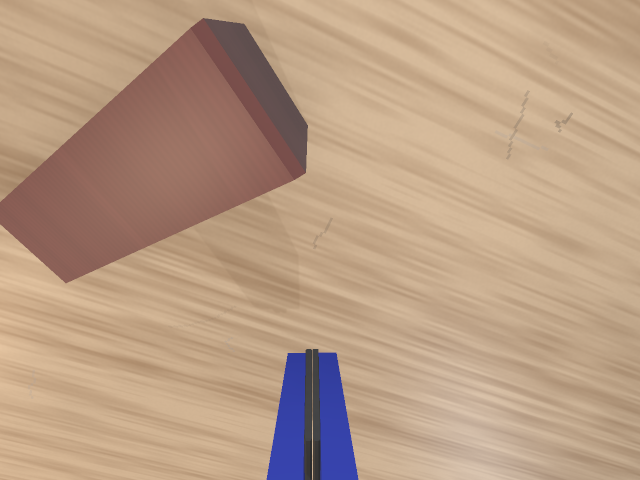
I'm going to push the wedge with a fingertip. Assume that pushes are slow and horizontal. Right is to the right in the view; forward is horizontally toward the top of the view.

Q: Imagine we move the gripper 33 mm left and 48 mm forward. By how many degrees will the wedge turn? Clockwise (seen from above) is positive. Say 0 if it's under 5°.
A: 29
